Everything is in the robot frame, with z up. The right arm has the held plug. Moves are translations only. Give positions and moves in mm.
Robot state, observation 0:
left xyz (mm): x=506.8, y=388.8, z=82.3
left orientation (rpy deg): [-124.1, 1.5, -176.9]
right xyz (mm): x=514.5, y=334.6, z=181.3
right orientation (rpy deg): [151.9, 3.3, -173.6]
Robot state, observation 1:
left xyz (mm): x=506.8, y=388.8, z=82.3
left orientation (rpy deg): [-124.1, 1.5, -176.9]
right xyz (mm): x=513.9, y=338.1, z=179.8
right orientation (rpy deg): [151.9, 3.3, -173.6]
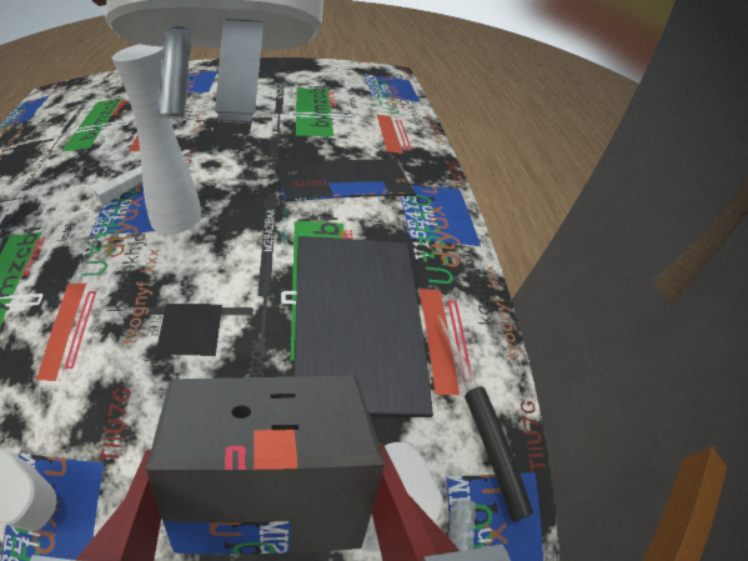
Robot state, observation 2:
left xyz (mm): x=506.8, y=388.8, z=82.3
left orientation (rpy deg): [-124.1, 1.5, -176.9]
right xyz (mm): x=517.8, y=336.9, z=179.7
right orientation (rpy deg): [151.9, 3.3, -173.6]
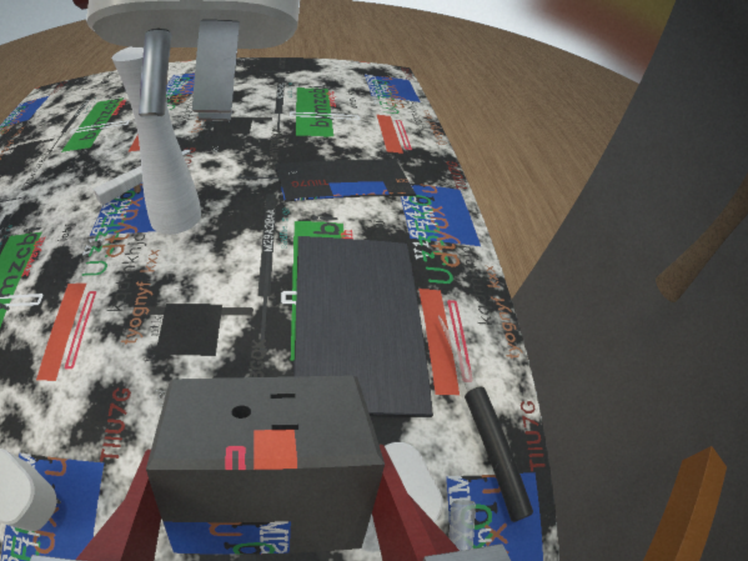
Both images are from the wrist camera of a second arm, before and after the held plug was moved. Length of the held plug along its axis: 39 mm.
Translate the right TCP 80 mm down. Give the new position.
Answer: x=517.8, y=336.9, z=99.7
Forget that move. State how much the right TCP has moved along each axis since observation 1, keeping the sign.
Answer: x=3.9, y=-1.2, z=-0.1
